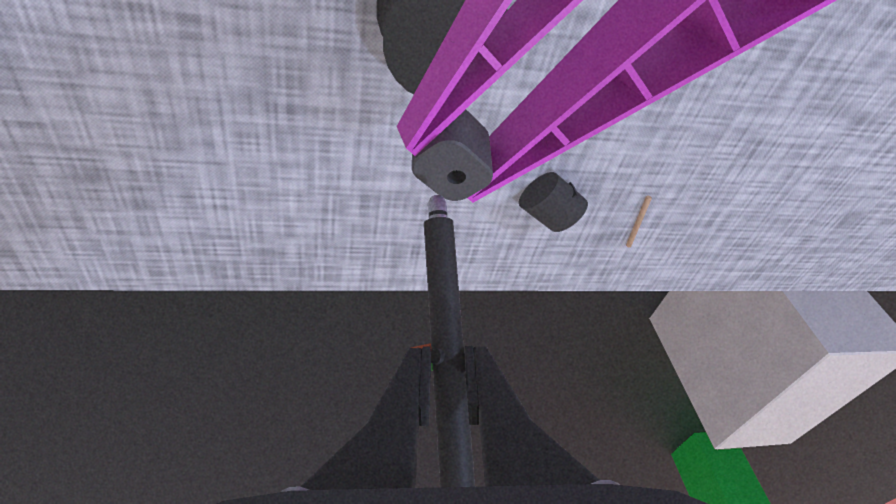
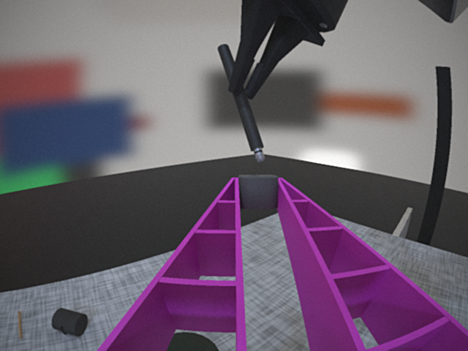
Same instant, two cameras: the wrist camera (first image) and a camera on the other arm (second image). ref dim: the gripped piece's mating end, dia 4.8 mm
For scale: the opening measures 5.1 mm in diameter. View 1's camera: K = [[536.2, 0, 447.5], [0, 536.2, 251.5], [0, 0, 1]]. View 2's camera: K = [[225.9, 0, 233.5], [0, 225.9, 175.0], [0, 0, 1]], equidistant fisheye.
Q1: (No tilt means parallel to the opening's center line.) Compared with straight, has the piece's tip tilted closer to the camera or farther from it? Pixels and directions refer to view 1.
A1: Closer to the camera.
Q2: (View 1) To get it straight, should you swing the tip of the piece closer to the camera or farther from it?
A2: farther
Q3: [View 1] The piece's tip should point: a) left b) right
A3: b
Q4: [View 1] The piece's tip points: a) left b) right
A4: a
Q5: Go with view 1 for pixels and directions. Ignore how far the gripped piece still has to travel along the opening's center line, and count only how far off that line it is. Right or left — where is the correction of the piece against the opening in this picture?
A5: Right
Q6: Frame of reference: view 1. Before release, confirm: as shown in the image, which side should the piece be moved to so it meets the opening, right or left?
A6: Right
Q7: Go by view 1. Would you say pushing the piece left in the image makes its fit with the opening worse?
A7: Yes
